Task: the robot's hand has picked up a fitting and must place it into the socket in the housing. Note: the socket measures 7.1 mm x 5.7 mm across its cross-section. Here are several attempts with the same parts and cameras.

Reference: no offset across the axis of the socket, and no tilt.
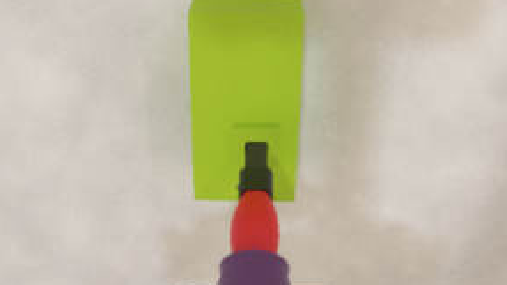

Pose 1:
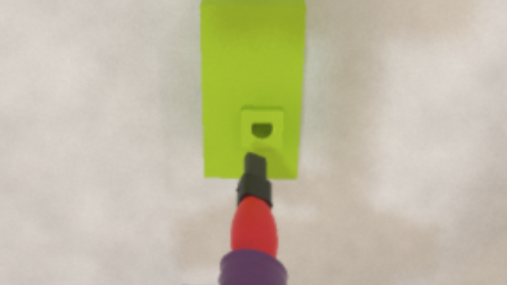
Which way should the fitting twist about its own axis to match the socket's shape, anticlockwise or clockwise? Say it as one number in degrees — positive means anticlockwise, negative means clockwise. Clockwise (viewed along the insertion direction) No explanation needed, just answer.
23
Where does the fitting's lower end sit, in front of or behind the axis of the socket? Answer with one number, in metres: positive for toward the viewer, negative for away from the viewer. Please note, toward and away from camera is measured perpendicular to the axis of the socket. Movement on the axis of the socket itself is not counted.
-0.0007
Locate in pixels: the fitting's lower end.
(255, 159)
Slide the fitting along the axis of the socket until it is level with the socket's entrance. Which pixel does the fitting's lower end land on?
(255, 131)

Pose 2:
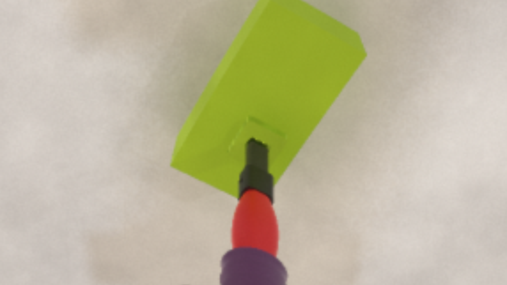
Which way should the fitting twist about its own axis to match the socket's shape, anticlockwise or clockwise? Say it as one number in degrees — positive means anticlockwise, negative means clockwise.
0
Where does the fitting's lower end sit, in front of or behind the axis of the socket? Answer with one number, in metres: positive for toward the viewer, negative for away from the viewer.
0.0000
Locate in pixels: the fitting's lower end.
(257, 149)
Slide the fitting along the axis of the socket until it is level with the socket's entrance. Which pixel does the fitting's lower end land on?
(257, 147)

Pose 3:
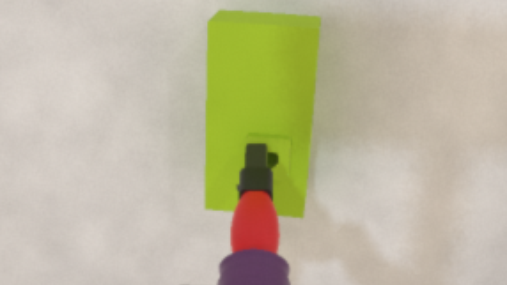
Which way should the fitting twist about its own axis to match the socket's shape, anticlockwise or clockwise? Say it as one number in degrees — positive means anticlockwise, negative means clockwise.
-1
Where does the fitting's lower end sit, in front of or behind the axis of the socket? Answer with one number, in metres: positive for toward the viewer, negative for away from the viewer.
0.0033
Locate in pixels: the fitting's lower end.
(256, 148)
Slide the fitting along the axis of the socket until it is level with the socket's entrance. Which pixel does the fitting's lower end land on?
(257, 145)

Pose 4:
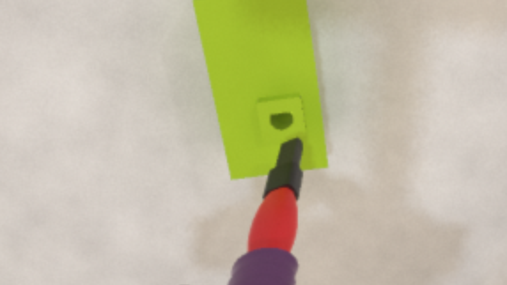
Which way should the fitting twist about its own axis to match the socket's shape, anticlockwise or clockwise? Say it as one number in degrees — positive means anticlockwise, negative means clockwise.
-20
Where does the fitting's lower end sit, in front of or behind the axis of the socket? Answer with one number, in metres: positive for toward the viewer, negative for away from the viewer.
-0.0039
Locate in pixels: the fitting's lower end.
(292, 145)
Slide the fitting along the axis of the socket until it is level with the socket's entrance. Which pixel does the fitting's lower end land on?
(291, 130)

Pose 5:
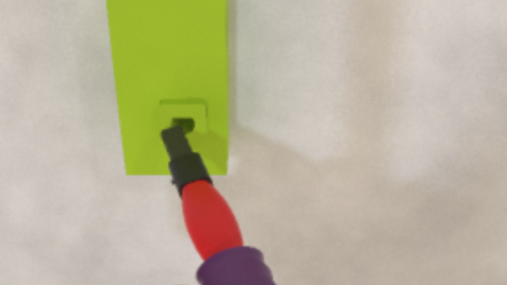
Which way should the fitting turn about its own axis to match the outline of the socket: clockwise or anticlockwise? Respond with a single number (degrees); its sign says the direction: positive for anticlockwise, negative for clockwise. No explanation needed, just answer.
-9
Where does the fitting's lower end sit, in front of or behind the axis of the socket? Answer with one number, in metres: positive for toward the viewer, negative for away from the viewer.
-0.0011
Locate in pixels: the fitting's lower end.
(171, 132)
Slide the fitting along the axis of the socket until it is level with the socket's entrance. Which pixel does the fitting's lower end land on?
(172, 125)

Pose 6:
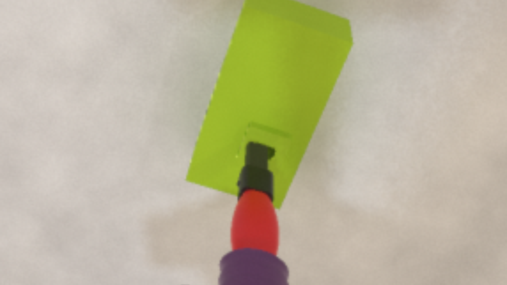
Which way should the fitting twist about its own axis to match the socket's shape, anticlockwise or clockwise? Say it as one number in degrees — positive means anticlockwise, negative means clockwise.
-1
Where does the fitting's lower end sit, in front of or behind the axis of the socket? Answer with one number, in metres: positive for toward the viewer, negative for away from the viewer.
0.0018
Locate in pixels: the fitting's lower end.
(256, 148)
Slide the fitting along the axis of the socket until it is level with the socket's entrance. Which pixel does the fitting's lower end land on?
(257, 145)

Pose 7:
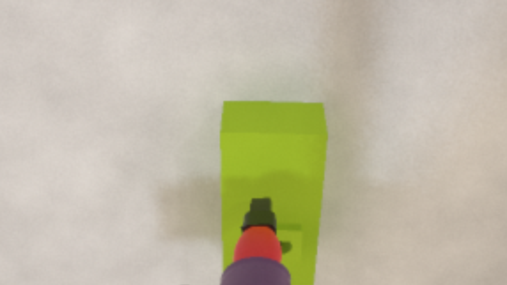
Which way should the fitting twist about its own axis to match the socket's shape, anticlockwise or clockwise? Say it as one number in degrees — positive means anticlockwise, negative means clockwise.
-4
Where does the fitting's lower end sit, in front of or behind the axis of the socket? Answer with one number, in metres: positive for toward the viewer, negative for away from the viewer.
0.0191
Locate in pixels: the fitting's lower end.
(261, 203)
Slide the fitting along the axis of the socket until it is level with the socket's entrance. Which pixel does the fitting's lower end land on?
(261, 200)
